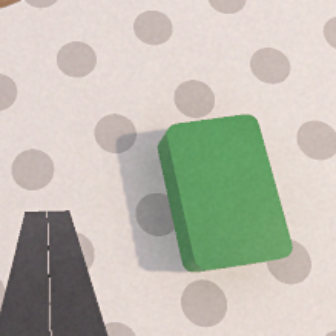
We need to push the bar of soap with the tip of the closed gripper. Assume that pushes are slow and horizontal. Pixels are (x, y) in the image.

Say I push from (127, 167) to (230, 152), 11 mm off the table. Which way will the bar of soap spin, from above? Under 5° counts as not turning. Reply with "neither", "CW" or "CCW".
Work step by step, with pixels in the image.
In the image, it goes mostly right.
The center of mass is at (220, 193).
The push's line passes above the center of mass.
Pushing right, above the center of mass, turns it clockwise.
Answer: CW
